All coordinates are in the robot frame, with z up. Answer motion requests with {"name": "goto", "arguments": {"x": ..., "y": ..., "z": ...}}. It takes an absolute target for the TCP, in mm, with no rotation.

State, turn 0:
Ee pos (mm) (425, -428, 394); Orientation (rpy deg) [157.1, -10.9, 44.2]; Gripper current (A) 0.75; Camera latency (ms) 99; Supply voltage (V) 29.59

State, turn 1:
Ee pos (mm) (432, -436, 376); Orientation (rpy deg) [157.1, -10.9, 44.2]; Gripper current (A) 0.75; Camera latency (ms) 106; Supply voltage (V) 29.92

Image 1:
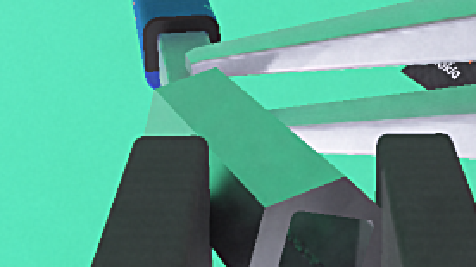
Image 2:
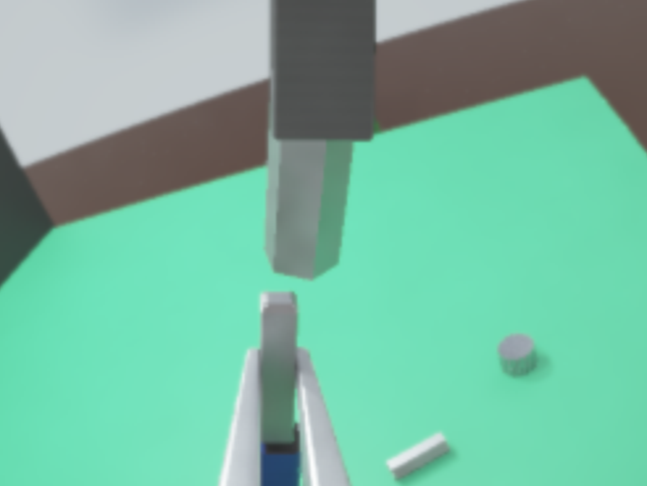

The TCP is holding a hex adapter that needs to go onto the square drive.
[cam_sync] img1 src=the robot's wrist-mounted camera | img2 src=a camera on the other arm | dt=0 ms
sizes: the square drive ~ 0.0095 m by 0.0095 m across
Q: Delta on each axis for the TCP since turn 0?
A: (7, -8, -18)

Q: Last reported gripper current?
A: 0.75 A

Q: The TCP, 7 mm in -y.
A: {"name": "goto", "arguments": {"x": 432, "y": -443, "z": 376}}
